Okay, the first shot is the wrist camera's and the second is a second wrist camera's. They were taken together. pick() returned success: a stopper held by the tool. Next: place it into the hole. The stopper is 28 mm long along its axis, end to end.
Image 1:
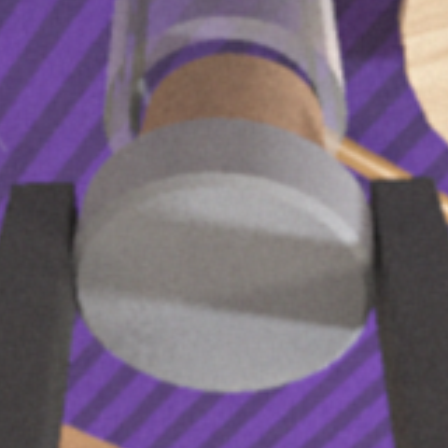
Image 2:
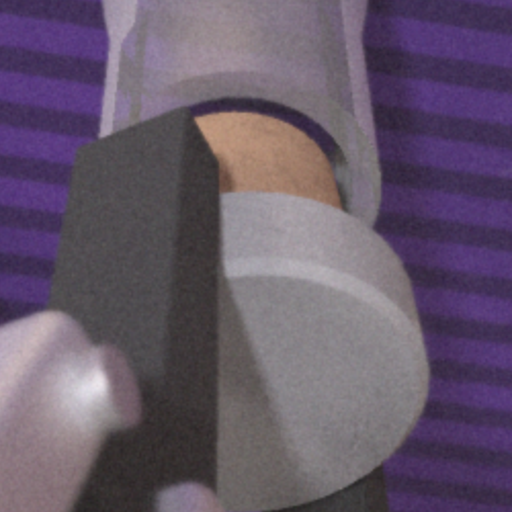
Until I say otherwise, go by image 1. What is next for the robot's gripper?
Tilt the stopper's rear end 4° right, pivoting on its leading end. Move the stopper 1.1 mm left. Then slide it straight in.
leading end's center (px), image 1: [234, 127]
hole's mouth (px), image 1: [225, 120]
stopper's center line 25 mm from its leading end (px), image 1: [222, 276]
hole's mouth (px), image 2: [237, 194]
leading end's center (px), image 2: [230, 198]
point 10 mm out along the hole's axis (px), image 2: [238, 255]
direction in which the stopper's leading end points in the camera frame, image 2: [-0.05, -0.65, 0.76]
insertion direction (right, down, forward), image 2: [0.01, -0.62, 0.79]
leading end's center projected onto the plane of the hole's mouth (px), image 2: [230, 187]
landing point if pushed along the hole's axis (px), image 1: [233, 118]
